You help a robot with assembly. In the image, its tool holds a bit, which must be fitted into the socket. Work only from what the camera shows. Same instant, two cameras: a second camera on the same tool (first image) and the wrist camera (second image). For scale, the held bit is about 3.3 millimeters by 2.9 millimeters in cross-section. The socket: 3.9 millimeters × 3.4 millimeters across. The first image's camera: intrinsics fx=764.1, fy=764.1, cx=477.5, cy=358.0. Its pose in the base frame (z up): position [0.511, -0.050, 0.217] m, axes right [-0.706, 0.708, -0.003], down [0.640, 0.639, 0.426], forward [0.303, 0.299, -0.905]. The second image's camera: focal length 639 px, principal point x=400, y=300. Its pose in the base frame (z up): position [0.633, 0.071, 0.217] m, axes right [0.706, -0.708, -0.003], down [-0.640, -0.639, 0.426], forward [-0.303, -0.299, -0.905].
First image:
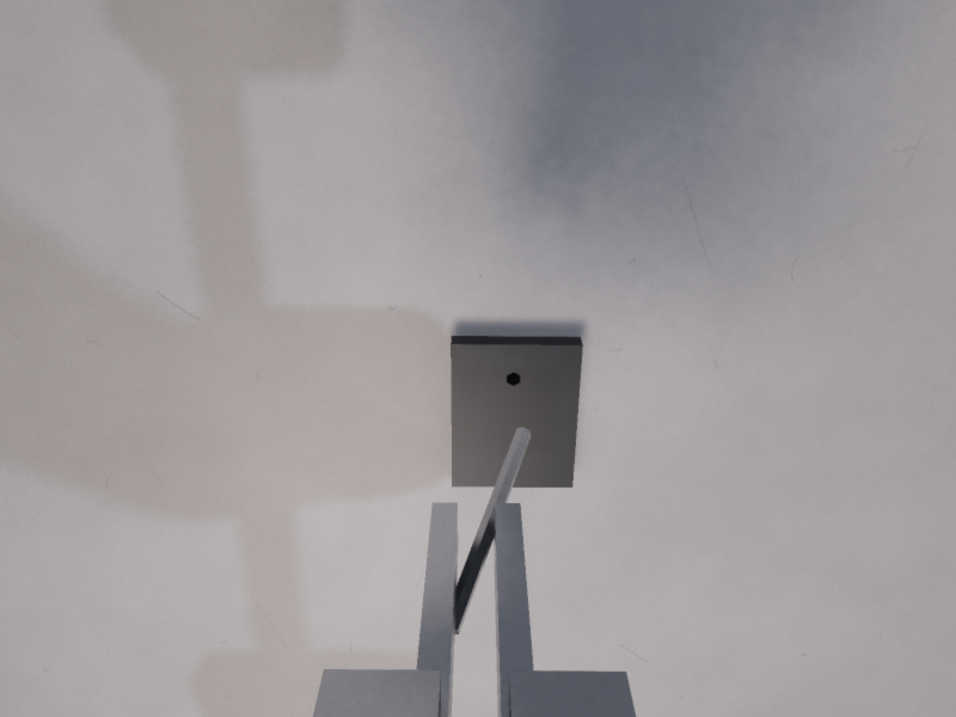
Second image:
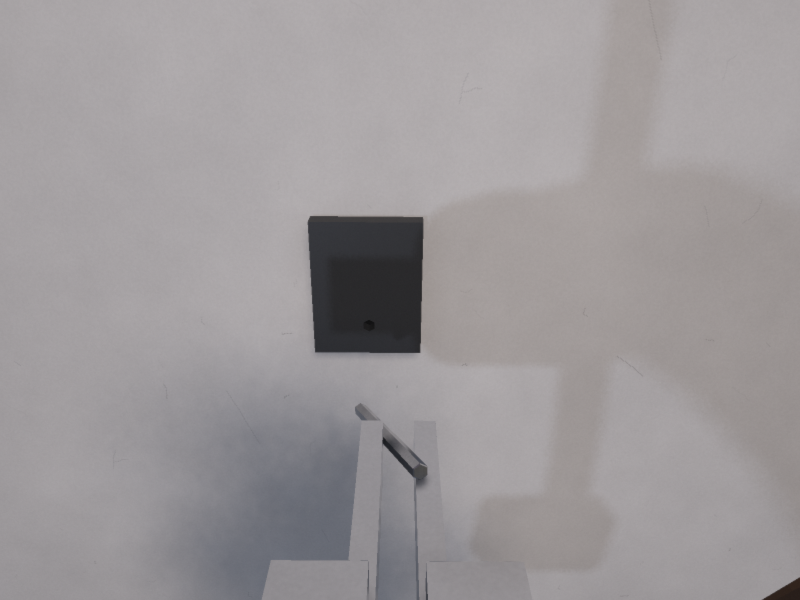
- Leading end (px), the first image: x=524, y=431
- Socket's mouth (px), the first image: x=513, y=379
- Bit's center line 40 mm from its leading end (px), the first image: x=458, y=607
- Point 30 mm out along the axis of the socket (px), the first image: x=519, y=443
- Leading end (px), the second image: x=360, y=409
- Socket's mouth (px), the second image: x=369, y=325
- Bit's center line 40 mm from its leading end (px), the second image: x=413, y=464
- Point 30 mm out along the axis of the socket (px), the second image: x=363, y=380
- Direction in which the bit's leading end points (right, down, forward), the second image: [-0.31, -0.10, 0.95]
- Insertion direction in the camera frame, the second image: [0.00, -0.43, 0.90]
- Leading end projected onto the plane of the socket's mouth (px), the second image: x=367, y=342
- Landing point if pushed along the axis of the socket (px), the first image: x=516, y=358
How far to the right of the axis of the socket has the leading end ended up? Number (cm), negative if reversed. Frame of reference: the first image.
+0.12
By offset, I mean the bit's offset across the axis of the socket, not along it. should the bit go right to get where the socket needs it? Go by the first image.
no
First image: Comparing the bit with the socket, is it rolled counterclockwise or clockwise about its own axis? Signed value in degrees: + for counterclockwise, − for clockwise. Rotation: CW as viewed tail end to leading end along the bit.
0
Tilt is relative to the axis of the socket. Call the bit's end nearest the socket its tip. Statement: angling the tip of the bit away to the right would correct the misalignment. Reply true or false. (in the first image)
false
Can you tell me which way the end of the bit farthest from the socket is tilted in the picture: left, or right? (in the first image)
Left
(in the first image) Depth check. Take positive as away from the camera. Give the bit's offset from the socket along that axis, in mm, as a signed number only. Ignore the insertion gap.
-5.4
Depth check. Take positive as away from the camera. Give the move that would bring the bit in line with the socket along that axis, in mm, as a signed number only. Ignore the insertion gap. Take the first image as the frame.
+5.4
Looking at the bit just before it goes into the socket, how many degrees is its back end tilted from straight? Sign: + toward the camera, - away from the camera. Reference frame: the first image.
-17°
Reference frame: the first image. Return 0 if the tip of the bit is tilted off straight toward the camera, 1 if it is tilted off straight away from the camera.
0
